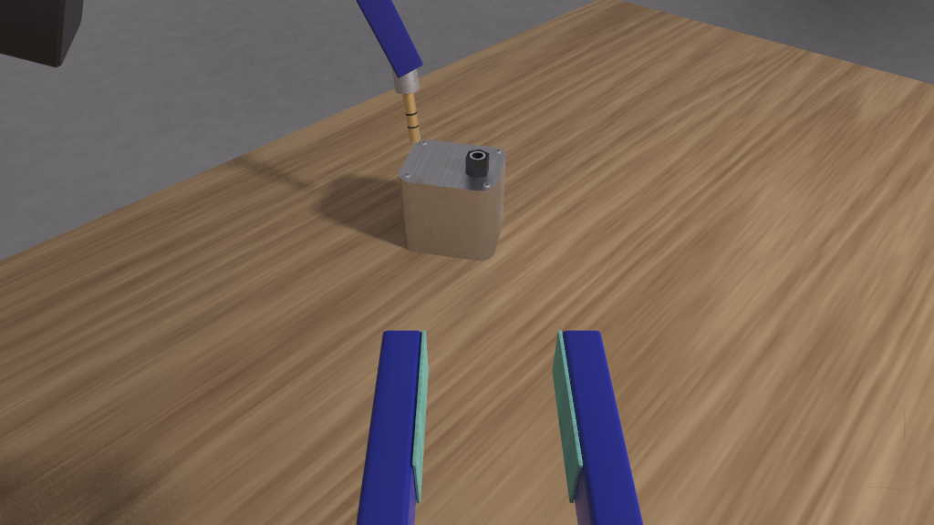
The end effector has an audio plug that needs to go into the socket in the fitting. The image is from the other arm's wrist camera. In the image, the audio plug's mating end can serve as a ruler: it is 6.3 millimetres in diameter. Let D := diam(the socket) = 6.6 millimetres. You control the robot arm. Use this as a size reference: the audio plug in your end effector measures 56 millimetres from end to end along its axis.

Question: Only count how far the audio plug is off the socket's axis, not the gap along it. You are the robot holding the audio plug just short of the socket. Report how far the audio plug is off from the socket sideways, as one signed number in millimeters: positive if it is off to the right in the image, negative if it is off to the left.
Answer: -34.8 mm
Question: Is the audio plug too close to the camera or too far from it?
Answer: Too far
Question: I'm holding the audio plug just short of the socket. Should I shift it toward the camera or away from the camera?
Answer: I should shift it toward the camera.
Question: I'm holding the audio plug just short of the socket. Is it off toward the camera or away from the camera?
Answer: It's off away from the camera.
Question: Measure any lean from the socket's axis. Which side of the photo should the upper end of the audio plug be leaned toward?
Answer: The right.
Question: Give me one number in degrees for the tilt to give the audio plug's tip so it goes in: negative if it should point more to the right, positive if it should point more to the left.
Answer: +5°
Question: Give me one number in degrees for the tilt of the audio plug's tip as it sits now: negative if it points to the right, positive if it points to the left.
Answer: -5°
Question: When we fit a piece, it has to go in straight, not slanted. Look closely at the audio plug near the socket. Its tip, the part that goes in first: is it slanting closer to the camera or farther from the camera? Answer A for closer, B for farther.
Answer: A
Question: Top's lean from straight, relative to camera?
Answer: 6° away from the camera.
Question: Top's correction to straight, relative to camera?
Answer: 6° toward the camera.
